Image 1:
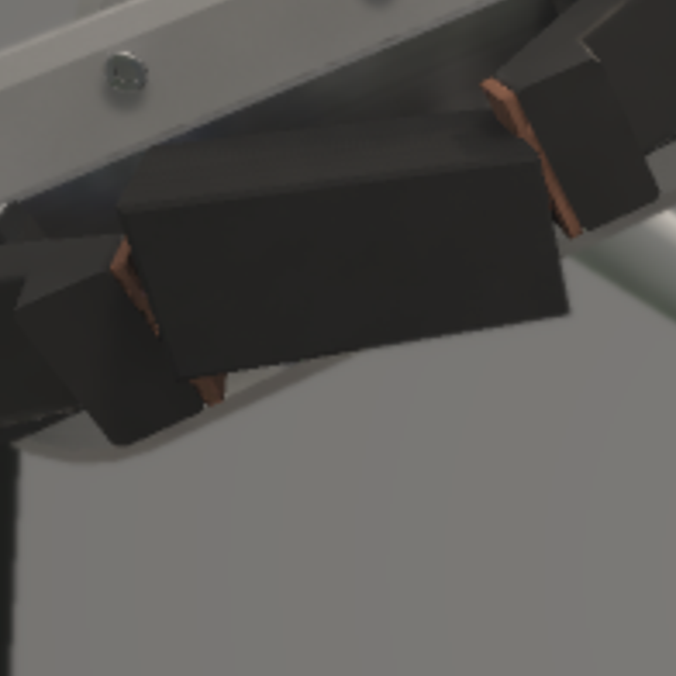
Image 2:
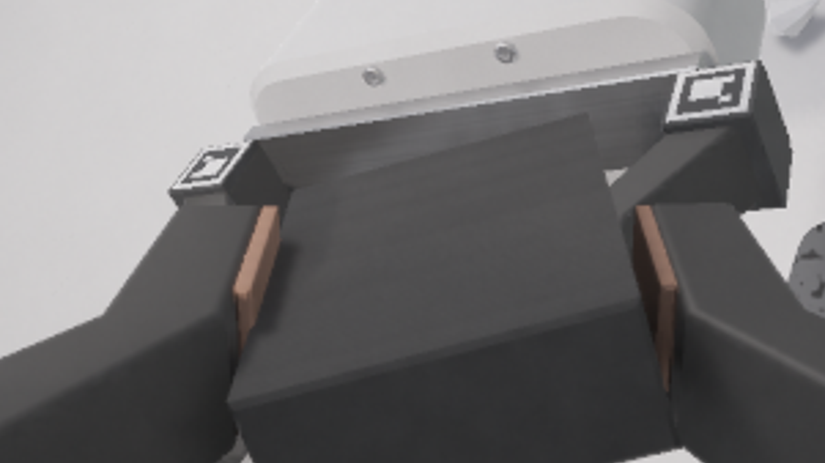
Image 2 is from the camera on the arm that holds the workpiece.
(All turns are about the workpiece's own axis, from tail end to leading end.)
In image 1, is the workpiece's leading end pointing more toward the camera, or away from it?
toward

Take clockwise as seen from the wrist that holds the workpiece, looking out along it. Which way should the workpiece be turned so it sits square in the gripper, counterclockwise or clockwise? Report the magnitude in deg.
16.3° clockwise

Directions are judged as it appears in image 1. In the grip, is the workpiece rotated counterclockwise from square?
no

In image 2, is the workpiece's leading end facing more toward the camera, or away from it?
away
